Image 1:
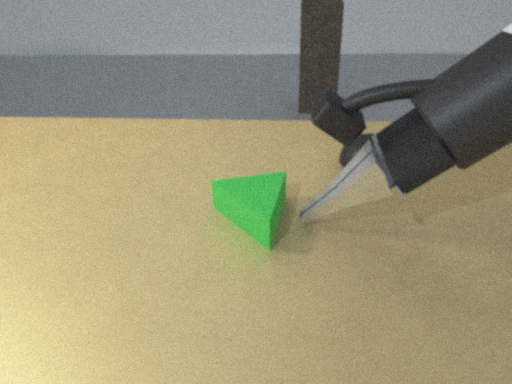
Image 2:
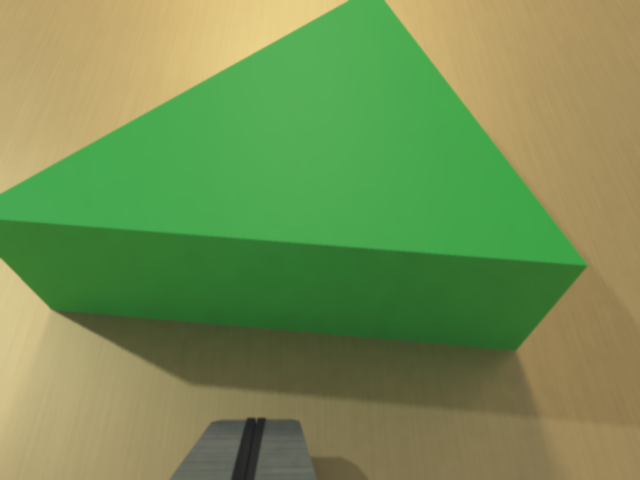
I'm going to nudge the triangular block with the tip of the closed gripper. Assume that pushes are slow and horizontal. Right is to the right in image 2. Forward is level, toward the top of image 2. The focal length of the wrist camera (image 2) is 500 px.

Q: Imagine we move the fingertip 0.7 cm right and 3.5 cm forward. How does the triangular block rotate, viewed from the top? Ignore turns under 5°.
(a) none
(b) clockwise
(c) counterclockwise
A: a
